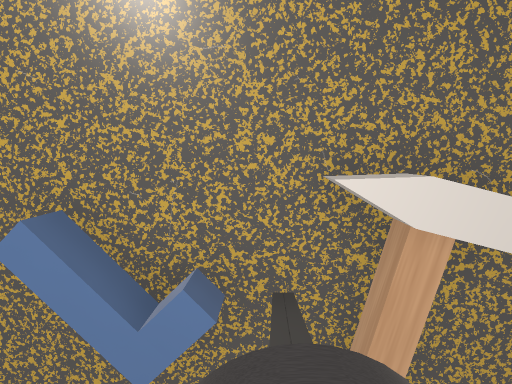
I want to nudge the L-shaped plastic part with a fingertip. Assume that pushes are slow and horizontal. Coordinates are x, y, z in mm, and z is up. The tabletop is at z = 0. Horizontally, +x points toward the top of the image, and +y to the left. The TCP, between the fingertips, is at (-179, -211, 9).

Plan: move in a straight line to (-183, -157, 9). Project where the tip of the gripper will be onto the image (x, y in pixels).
(199, 301)

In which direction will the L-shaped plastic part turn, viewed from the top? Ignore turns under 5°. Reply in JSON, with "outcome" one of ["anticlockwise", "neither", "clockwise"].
{"outcome": "neither"}

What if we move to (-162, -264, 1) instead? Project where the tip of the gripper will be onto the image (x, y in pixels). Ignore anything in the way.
(364, 267)

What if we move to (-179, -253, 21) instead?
(356, 308)
